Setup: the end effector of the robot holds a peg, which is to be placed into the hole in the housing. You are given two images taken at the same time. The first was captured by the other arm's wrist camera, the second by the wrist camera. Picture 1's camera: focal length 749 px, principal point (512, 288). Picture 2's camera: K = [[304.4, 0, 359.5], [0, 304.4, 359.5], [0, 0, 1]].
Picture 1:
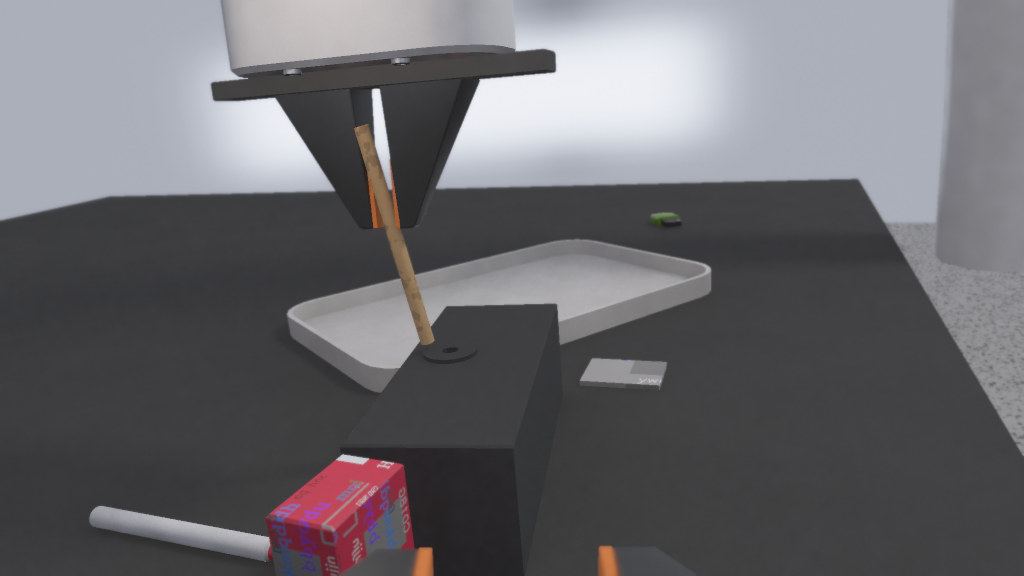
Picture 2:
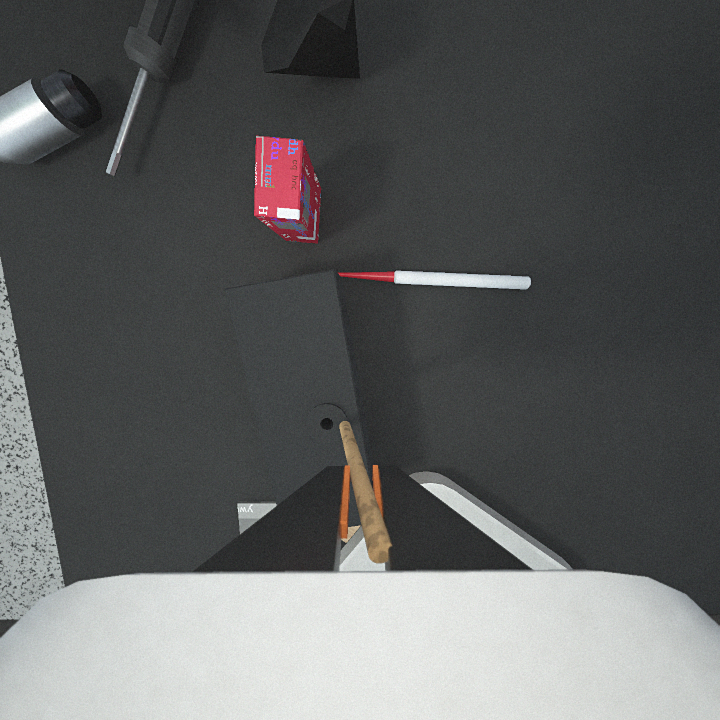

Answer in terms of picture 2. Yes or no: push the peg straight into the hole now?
No. Tilt the peg's back end 7 degrees to the left and 7 degrees further from the camera, pivoting on its leading end. Move the peg 7.4 mm to the left and 1.8 mm further from the camera. Then push it straight in.
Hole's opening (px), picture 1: (450, 349)
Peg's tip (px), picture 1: (427, 342)
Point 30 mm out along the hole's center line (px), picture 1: (440, 259)
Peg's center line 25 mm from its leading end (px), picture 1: (405, 270)
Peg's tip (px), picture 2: (344, 426)
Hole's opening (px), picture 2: (326, 424)
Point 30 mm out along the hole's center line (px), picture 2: (315, 460)
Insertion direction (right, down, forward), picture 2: [0.01, -0.18, 0.98]
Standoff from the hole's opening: 2.3 mm
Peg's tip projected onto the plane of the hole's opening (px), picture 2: (345, 424)
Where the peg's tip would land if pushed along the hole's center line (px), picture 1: (428, 348)
